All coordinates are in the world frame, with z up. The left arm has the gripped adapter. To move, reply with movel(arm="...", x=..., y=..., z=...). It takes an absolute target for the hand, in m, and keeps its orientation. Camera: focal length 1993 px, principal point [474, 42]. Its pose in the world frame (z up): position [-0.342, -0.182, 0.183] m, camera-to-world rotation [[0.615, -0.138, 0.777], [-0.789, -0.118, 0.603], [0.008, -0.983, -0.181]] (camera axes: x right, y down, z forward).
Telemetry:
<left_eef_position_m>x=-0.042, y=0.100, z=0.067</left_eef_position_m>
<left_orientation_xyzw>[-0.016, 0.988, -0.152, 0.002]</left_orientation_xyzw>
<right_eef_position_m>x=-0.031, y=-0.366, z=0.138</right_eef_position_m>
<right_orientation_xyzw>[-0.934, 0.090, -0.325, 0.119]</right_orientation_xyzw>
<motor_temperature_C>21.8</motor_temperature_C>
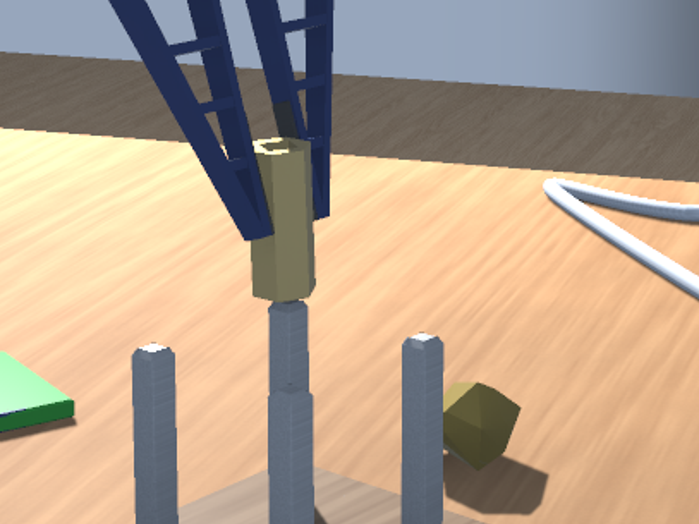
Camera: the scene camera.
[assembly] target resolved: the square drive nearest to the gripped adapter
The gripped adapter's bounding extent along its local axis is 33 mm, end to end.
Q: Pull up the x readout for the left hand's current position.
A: -0.042 m
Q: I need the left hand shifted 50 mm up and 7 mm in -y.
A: movel(arm="left", x=-0.042, y=0.093, z=0.117)
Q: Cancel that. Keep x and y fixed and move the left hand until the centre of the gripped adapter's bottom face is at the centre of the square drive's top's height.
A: movel(arm="left", x=-0.042, y=0.100, z=0.065)
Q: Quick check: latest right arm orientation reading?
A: [-0.934, 0.090, -0.325, 0.119]
